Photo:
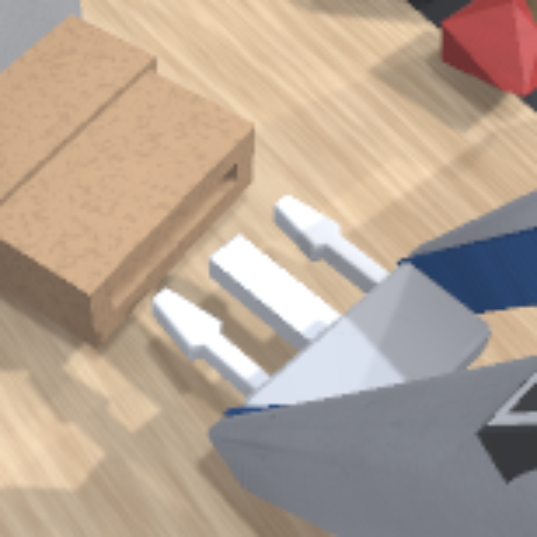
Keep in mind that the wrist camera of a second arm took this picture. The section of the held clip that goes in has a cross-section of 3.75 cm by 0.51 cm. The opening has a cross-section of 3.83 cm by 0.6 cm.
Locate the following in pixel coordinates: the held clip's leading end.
[222, 253]
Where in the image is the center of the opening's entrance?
[177, 234]
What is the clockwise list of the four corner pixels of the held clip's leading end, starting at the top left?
[151, 299], [288, 193], [286, 211], [151, 316]
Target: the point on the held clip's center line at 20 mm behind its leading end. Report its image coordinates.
[306, 322]
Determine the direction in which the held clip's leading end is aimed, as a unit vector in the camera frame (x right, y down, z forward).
[-0.70, -0.59, 0.40]
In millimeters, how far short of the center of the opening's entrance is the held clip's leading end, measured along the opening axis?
12 mm
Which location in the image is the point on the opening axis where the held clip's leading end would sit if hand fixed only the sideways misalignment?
[232, 266]
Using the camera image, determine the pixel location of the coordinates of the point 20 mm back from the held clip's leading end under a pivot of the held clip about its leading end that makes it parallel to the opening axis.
[318, 309]
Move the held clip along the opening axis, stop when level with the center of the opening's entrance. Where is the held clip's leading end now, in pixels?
[165, 220]
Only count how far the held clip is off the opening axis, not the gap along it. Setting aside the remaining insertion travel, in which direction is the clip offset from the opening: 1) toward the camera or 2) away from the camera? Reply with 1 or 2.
1
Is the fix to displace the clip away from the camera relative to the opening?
Yes
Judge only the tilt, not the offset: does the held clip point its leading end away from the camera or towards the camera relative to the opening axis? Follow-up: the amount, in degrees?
4° away
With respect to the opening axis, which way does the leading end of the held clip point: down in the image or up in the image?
up
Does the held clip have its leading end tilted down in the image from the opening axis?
no
